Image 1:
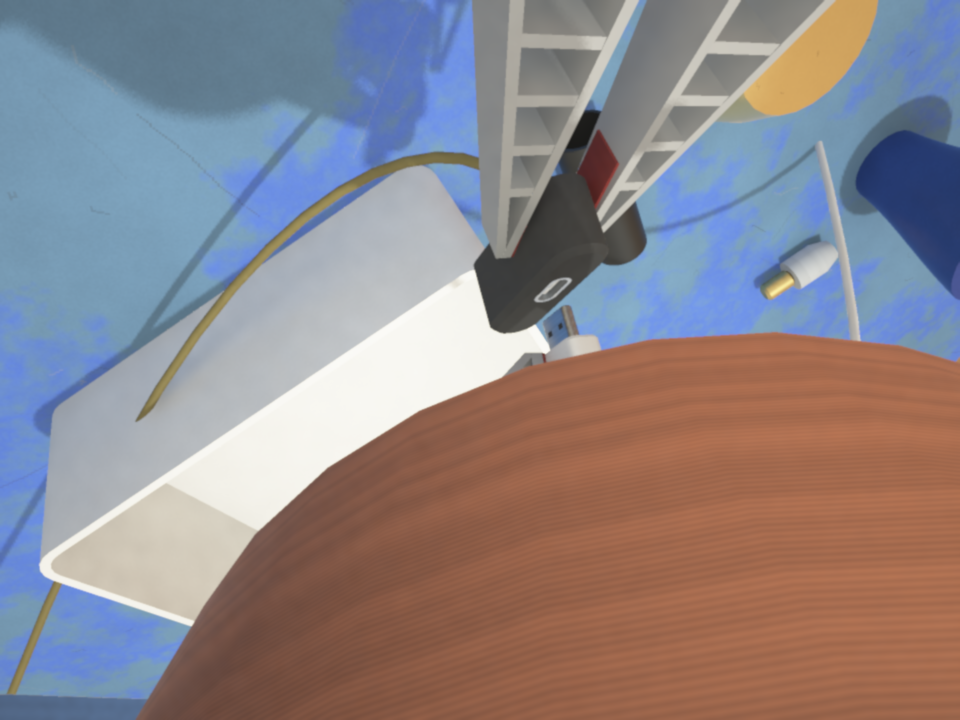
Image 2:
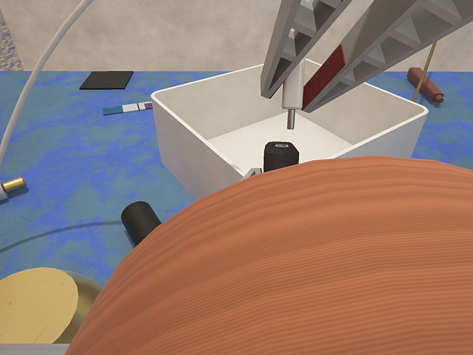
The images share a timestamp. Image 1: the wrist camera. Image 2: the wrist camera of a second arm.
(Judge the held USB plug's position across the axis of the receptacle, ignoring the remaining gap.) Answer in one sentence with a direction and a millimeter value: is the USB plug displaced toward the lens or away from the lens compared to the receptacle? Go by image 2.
It is displaced 3 mm toward the lens.

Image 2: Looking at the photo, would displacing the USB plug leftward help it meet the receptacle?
Yes

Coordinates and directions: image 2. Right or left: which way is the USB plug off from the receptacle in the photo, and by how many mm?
Right, 3 mm

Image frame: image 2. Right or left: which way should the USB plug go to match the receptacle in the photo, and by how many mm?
Left, 3 mm
